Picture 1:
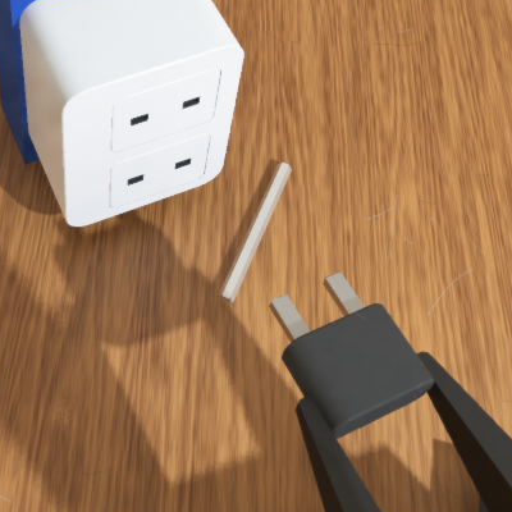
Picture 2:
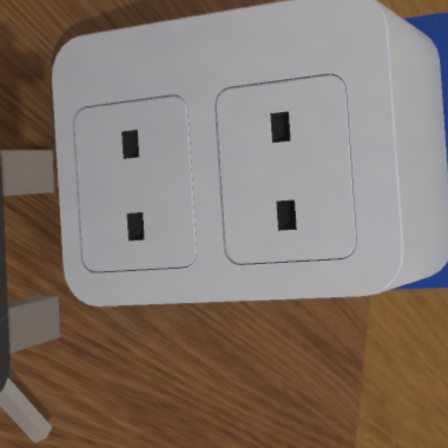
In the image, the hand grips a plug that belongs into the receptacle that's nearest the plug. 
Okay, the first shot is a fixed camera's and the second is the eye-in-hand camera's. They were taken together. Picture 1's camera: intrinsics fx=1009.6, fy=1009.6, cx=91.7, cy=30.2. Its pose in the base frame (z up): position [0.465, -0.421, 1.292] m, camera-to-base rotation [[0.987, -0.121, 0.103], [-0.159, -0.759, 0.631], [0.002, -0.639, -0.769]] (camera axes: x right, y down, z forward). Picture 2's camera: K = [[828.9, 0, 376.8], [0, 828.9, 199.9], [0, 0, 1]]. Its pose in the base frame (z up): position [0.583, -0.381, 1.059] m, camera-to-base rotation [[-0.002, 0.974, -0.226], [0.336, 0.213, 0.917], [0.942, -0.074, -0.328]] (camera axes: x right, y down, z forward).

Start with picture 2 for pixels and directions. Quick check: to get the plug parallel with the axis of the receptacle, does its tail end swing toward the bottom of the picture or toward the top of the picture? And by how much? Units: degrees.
3 degrees up
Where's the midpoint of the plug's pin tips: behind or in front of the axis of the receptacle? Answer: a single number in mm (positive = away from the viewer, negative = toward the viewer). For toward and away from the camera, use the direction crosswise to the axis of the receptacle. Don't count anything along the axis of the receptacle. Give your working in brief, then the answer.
Picture 2: tip at x=47, y=243, receptacle at x=283, y=171
Picture 1: tip at x=304, y=287, receptacle at x=165, y=111
Let g be the gap along the axis, d the offset away from picture 2's camera, and s the offset downward in picture 2
s ≈ 13.9 mm
In picture 2 it looks 34.6 mm out along the axis: 0.43 g + 0.9 d - 0.07 s = 34.6
In picture 1 it looks 75.3 mm out along the axis: 0.86 g + 0.47 d + 0.2 s = 75.3
Solving: g = 84.9 mm, d = -1.0 mm
=> -1.0
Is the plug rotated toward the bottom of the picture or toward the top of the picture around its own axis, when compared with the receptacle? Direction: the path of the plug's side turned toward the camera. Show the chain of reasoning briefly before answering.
Across its tip, its midline runs from x=43, y=150 to x=51, y=336
Matched to the receptacle, that would run from x=38, y=150 to x=57, y=336
So it's rolled about 4° toward the bottom of the picture
=> Down
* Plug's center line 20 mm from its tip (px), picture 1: x=337, y=338
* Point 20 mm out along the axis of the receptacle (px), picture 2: x=244, y=168
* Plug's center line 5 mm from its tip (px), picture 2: x=23, y=247
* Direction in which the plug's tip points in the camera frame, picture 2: [0.32, -0.06, 0.95]
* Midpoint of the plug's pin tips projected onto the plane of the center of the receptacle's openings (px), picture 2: x=288, y=226
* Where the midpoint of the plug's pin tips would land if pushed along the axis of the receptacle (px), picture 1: x=197, y=100
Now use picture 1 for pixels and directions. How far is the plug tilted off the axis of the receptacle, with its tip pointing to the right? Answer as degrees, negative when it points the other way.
-3
